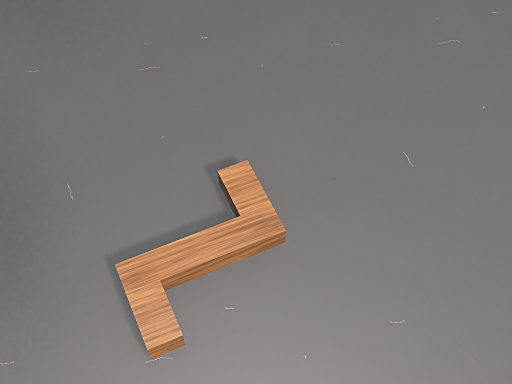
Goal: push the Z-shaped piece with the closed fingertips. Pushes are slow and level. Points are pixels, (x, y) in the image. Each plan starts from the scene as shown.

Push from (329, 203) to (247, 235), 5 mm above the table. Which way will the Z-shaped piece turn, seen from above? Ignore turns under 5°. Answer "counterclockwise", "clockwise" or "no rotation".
no rotation

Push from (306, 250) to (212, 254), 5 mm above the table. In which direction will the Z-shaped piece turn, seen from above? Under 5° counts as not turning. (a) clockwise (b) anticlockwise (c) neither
b

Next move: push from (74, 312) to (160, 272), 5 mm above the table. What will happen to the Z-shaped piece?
It slides along with almost no turn.

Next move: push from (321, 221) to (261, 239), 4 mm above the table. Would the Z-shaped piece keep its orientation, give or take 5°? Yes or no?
Yes

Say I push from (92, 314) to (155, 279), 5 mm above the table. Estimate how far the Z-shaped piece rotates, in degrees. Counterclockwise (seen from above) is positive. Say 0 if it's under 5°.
0

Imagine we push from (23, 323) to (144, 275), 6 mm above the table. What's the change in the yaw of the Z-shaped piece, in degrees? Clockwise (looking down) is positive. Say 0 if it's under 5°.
0
